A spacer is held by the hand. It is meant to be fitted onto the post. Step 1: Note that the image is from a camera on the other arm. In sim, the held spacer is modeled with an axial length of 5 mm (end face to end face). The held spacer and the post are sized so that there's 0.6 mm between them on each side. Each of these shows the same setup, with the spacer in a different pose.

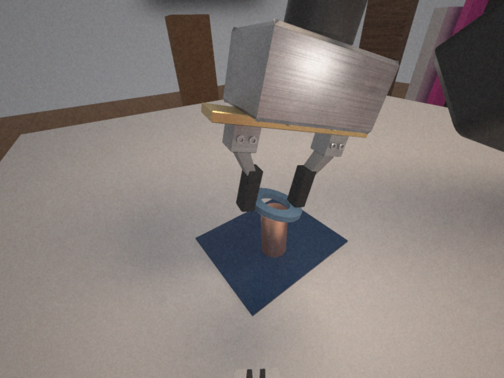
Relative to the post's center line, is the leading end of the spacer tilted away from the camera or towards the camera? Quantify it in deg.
towards, 11.8 degrees

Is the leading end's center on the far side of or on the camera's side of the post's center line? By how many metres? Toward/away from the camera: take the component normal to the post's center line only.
camera's side, 0.006 m

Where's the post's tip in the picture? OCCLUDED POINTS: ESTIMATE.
[274, 211]

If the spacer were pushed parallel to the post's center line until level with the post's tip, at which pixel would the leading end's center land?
[273, 215]

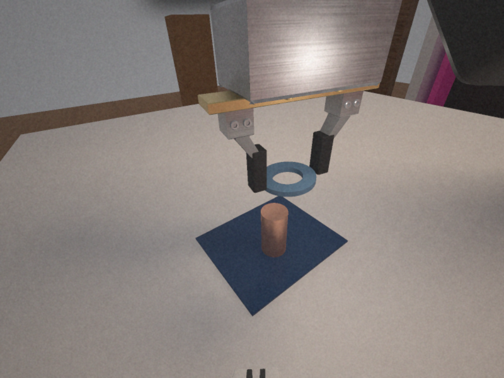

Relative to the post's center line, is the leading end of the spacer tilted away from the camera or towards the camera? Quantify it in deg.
away, 1.4 degrees

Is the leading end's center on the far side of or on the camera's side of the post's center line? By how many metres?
far side, 0.007 m

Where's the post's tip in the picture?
[274, 211]

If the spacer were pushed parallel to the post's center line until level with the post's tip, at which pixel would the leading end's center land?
[285, 206]

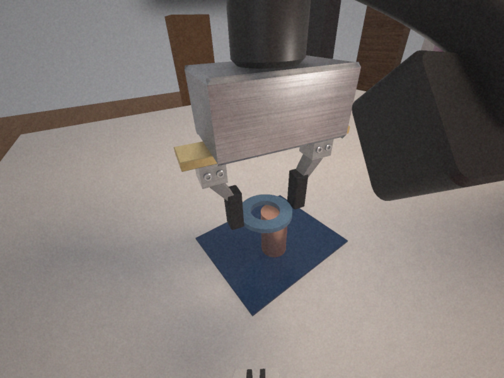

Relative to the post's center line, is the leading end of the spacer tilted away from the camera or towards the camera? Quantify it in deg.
0.0 degrees

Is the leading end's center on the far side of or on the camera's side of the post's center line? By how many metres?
camera's side, 0.004 m

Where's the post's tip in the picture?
[274, 211]

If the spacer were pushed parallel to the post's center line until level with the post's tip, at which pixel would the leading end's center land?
[265, 214]

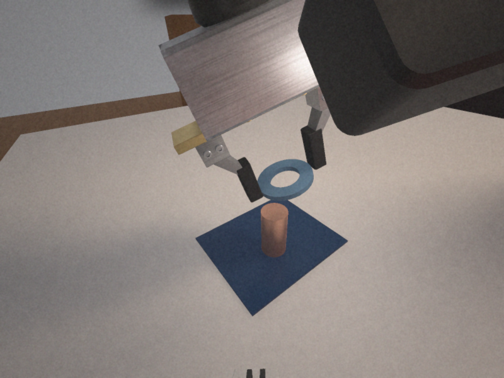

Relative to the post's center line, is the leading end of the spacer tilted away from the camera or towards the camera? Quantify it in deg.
away, 8.4 degrees

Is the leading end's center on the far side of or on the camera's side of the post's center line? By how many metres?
far side, 0.006 m

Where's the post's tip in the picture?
[274, 211]

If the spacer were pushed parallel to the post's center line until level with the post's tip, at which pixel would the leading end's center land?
[283, 207]

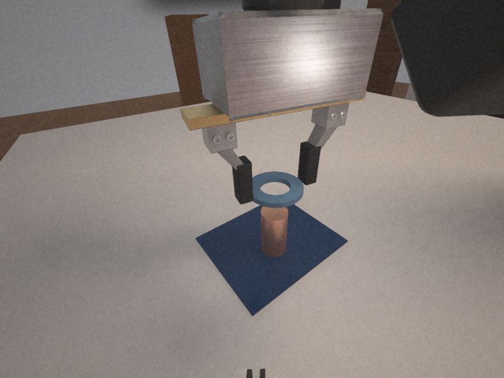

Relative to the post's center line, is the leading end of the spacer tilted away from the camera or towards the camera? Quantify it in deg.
0.0 degrees

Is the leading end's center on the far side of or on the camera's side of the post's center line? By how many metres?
0.000 m

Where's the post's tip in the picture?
[274, 211]

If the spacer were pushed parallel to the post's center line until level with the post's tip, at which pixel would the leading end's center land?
[274, 211]

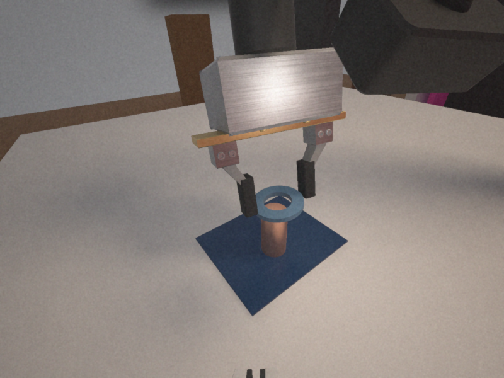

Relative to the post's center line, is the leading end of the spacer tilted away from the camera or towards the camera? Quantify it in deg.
away, 1.8 degrees

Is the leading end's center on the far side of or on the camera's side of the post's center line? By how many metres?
far side, 0.007 m

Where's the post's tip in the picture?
[274, 211]

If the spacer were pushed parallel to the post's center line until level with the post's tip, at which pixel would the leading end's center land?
[277, 206]

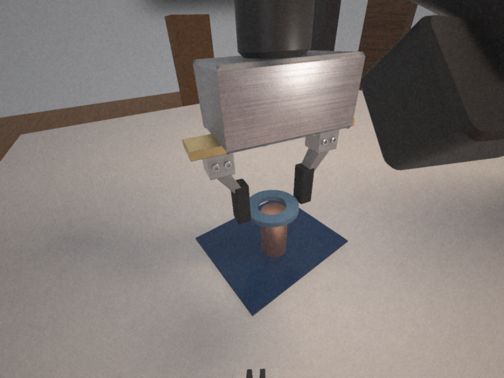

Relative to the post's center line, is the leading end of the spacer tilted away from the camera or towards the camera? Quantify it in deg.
towards, 0.7 degrees

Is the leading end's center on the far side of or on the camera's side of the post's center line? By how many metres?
camera's side, 0.001 m

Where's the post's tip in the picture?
[274, 211]

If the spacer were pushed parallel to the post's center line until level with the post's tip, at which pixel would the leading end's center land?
[271, 212]

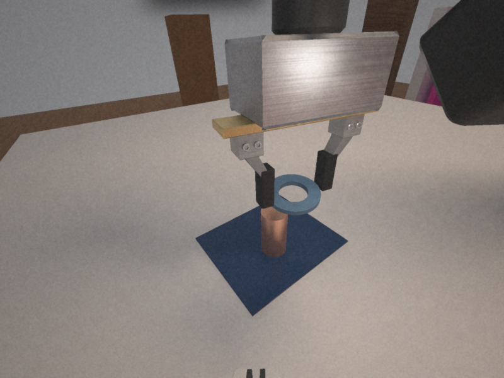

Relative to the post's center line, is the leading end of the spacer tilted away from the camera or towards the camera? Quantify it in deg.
away, 8.4 degrees

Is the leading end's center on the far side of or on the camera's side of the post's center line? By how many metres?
far side, 0.008 m

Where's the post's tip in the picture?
[274, 211]

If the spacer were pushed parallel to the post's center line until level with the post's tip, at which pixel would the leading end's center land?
[291, 206]
